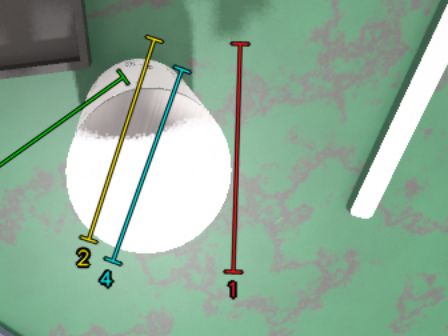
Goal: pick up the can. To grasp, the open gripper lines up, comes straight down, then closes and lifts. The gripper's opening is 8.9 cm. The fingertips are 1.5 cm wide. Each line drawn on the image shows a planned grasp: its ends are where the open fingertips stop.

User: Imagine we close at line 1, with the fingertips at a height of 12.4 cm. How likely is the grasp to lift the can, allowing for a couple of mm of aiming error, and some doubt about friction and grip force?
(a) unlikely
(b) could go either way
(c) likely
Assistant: a
